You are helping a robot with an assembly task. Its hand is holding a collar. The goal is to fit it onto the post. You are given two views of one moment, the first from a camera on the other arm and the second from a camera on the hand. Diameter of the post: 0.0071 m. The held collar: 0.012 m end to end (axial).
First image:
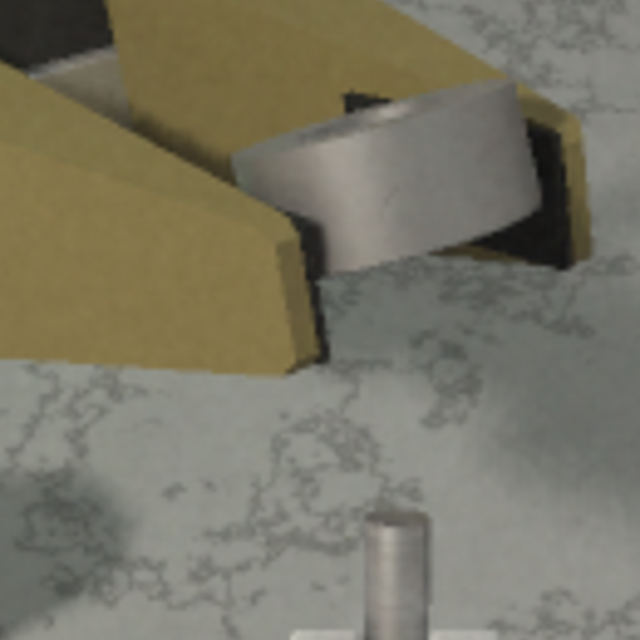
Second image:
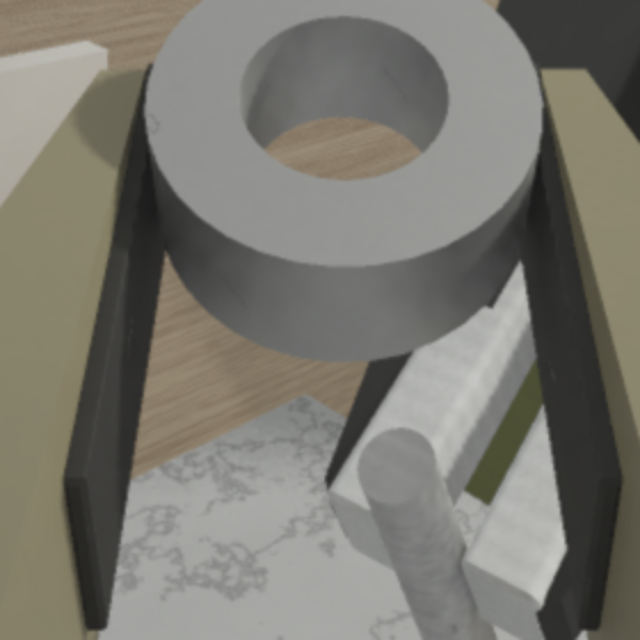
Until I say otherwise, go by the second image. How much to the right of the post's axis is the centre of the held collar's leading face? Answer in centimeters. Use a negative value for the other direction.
+0.32
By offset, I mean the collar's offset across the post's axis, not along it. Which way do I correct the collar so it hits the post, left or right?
left
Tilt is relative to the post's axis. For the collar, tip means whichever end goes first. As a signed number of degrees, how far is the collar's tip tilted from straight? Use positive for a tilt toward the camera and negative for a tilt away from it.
-10°
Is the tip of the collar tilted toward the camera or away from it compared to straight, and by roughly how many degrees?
Away from the camera, 10°
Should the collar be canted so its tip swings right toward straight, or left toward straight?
Right
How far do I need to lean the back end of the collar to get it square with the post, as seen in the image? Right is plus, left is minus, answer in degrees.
-12°
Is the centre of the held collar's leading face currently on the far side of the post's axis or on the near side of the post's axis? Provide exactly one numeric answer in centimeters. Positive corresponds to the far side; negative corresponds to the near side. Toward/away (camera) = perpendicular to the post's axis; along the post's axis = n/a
+0.36
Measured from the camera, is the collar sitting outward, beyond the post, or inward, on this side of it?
Outward
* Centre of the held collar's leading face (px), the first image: (403, 238)
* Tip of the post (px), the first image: (396, 517)
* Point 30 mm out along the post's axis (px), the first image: (396, 233)
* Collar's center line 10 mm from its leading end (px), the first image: (376, 138)
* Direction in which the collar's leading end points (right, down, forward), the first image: [0.26, 0.91, 0.31]
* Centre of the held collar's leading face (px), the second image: (342, 194)
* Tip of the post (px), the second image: (396, 465)
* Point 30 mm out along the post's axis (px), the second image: (315, 241)
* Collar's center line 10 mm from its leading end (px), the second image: (343, 112)
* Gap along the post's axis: 3.00 cm
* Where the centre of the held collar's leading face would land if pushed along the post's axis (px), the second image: (417, 417)
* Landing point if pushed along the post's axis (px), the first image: (403, 529)
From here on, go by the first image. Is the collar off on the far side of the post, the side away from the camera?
No
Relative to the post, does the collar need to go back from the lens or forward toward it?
Back from the lens, 4.7 mm.
